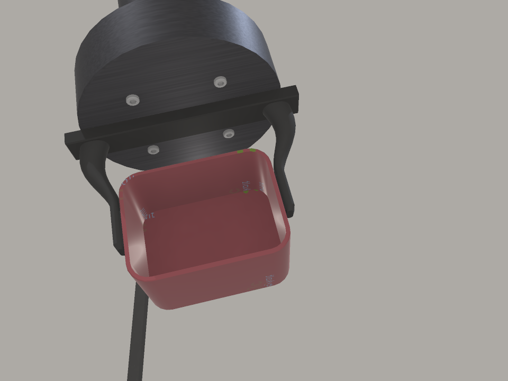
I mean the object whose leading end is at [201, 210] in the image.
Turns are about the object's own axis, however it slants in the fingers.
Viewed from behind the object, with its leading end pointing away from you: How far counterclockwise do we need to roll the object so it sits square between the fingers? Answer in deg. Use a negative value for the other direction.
0.0
